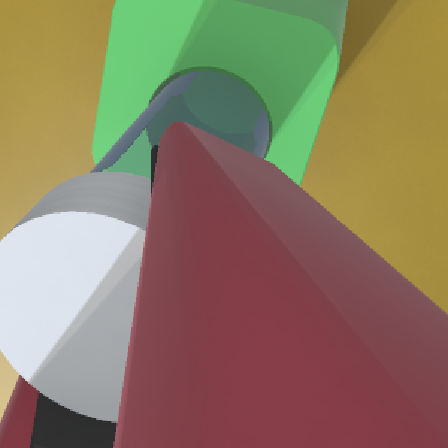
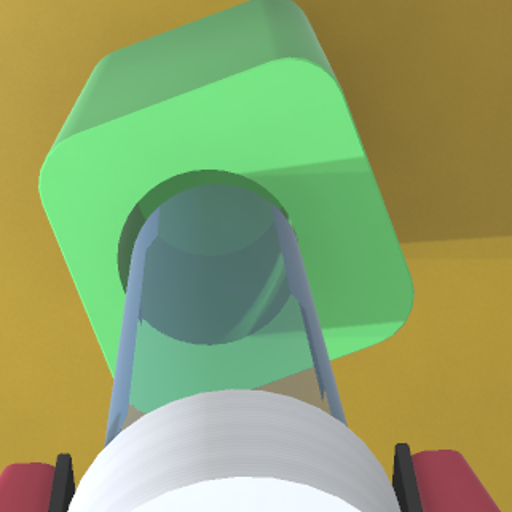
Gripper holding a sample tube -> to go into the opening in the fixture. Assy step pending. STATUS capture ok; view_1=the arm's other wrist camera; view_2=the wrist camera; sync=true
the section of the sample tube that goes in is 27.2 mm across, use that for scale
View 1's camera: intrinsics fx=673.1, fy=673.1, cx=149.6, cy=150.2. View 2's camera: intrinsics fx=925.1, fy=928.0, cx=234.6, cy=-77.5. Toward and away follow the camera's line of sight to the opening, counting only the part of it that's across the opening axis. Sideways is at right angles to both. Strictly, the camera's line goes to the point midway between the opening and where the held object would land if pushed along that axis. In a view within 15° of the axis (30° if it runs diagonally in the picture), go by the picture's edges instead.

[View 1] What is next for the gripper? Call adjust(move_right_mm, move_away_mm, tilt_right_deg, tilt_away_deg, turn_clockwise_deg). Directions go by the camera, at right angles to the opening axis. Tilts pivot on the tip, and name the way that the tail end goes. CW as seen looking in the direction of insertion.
adjust(-0.3, 1.2, 0, 2, 0)
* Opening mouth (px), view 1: (207, 128)
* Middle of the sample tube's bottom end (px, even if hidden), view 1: (209, 128)
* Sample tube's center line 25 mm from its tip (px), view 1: (183, 173)
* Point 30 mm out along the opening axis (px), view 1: (174, 187)
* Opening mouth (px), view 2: (208, 258)
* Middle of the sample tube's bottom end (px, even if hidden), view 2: (216, 264)
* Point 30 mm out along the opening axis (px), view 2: (205, 362)
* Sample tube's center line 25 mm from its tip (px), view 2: (221, 348)
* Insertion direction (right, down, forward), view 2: [-0.02, -0.09, 1.00]
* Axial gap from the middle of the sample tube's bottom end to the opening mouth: 2.0 mm
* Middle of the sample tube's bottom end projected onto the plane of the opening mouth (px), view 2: (216, 258)
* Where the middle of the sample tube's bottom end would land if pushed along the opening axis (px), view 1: (210, 124)

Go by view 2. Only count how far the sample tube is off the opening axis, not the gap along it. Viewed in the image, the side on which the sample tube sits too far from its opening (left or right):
Right

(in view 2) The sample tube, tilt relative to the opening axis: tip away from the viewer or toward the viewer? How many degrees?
0.6° away
